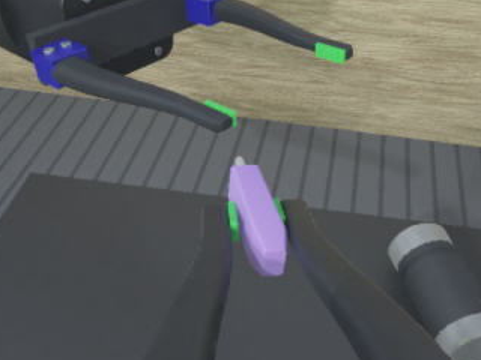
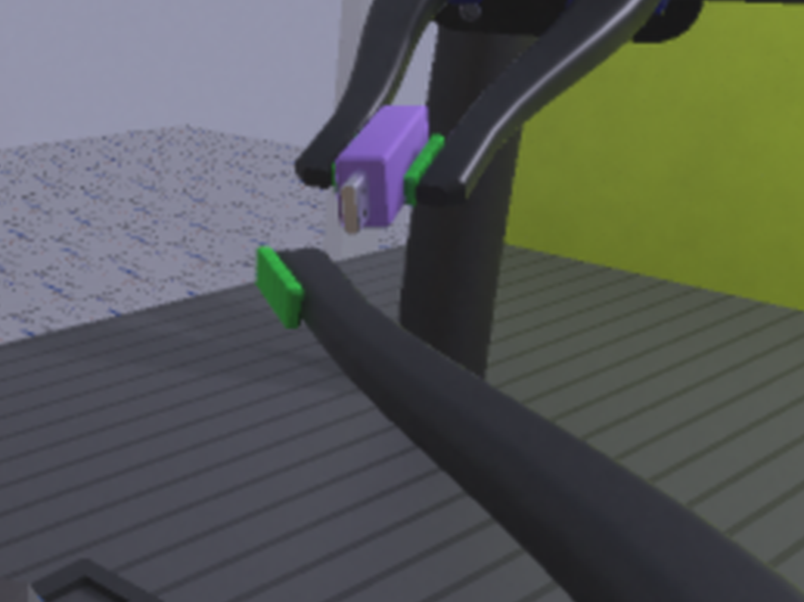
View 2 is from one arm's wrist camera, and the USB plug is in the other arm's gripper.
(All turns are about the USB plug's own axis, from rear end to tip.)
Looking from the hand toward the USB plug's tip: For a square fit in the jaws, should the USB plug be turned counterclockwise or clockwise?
counterclockwise

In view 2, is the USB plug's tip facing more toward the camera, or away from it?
toward

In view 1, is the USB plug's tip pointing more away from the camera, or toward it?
away
